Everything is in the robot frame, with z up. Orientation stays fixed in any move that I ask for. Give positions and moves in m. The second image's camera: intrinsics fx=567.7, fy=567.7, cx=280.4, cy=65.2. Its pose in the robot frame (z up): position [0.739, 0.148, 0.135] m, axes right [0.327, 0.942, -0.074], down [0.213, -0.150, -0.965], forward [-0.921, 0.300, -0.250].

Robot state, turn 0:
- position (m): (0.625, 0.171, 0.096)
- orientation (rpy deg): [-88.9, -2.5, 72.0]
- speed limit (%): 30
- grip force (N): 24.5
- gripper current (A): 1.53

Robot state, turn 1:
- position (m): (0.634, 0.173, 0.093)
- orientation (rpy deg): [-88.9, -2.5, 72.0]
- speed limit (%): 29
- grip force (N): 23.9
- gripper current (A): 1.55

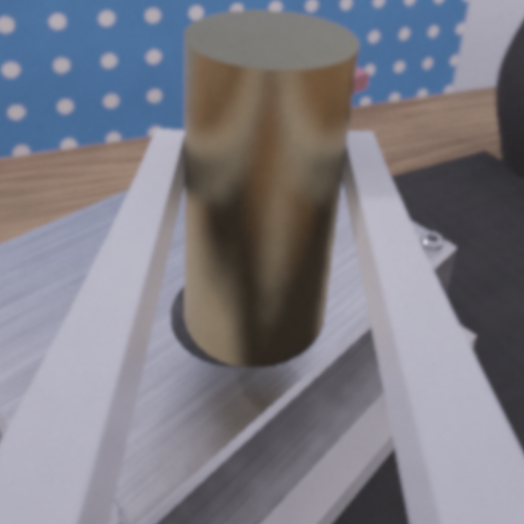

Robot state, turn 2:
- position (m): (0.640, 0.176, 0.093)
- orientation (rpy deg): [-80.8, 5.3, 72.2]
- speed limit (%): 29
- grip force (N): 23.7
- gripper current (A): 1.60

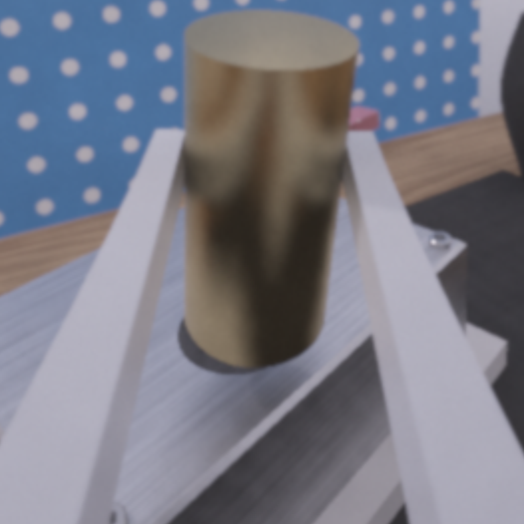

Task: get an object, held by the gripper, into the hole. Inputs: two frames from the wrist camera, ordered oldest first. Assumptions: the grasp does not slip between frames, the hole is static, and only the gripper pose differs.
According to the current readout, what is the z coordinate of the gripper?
0.093

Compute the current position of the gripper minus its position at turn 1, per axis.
(0.006, 0.003, 0.000)
